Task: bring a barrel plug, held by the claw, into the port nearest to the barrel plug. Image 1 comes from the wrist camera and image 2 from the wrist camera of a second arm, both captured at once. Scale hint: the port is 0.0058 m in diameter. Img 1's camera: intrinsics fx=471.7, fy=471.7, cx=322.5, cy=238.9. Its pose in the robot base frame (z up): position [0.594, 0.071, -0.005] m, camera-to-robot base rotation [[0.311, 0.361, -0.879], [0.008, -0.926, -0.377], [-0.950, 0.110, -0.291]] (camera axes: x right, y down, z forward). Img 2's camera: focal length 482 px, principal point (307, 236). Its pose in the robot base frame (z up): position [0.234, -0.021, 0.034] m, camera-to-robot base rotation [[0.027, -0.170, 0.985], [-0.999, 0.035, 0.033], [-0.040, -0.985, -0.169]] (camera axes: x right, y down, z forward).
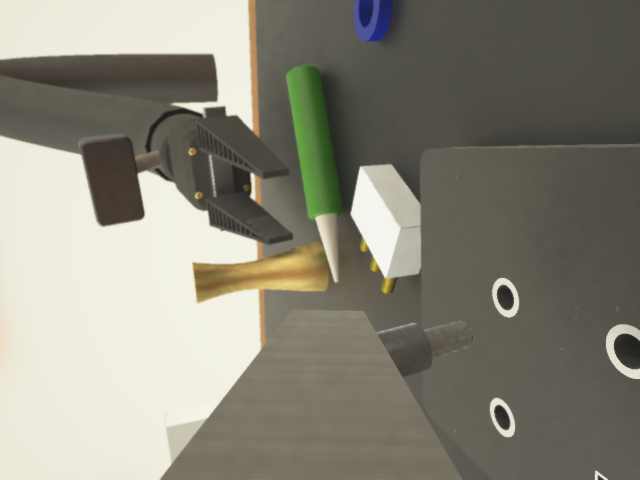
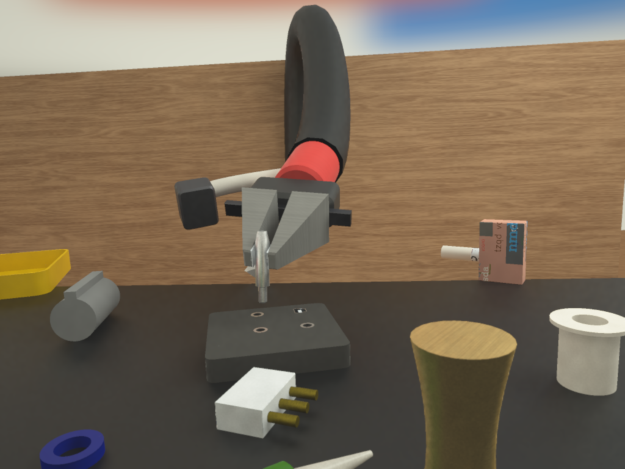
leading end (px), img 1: (466, 333)
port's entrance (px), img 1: (505, 297)
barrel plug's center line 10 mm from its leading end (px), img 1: (423, 345)
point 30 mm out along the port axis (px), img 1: (382, 318)
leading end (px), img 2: (262, 302)
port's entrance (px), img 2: (260, 329)
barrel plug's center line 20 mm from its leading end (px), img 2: (262, 271)
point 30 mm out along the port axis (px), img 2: (257, 283)
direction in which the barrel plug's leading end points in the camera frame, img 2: [0.00, 0.99, 0.12]
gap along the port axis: 15.2 mm
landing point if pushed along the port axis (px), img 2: (264, 325)
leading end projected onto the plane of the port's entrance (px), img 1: (529, 321)

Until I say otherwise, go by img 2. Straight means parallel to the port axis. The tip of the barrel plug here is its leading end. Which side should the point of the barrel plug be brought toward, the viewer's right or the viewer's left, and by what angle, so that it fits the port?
The viewer's right, 3°

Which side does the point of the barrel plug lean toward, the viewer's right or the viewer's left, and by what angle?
The viewer's left, 3°

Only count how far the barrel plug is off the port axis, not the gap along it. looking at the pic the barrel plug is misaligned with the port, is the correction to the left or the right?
to the left

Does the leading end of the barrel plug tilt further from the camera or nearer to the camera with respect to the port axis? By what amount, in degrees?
3° nearer

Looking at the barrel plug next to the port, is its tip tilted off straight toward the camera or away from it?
Its tip is tilted off toward the camera.

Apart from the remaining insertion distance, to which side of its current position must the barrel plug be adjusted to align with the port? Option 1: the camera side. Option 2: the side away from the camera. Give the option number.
1

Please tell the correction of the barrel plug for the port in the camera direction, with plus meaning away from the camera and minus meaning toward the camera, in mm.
-7.8 mm
